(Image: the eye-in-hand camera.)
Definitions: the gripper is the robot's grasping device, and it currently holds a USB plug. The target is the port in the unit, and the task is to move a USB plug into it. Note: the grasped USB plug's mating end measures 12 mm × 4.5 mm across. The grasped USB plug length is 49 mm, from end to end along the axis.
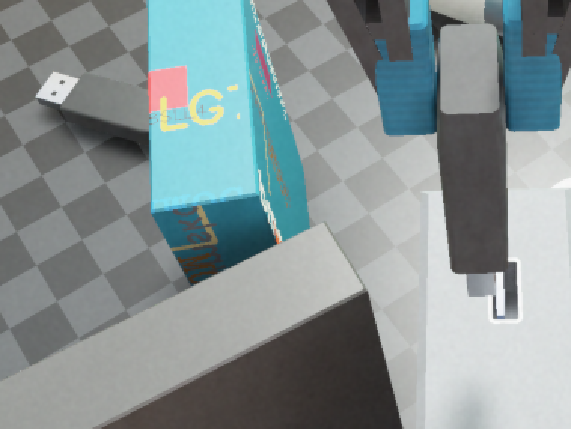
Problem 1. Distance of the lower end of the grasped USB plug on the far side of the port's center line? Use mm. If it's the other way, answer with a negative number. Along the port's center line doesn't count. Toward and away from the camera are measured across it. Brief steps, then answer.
Tip at (480, 264), port at (504, 290)
Gap along the axis ≈ 23.5 mm
Pushed straight in, it lands at (484, 328)
Its miss has a component of 37.4 px closer to the camera
Scale that way ≈ 4.83 px/mm
Offset = 37.4 / 4.83 = 7.7 mm
Answer: -7.7
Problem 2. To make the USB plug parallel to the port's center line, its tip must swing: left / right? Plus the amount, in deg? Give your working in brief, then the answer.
Tip at (480, 264)
30 mm back along its center line: (474, 157)
If it were straight, that would be at (474, 157)
The difference has a component of 0.0 px left
At about 7.19 px/mm, that's 0.0 / 7.19 = 0.0 mm
Its top leans asin(0.0 / 30) = 0° that way
Answer: 0°
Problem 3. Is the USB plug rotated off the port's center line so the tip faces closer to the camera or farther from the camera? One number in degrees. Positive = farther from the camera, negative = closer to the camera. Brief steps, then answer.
If it were straight, the USB plug would be seen about 30° from end-on
It's seen about 30° from end-on
Its top leans 30 - 30 = 0°
Answer: 0
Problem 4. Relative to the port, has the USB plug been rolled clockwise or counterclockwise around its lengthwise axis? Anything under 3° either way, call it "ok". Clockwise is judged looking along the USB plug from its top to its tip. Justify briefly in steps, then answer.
Across its tip, its midline runs from (467, 264) to (494, 264)
Matched to the port, that would run from (467, 264) to (494, 264)
So it's rolled about 0°
Answer: ok
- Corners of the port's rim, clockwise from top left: (491, 261), (517, 260), (519, 319), (492, 320)
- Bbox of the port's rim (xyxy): [491, 260, 519, 320]
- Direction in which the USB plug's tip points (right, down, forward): [0.02, 0.52, 0.85]
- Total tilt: 0°
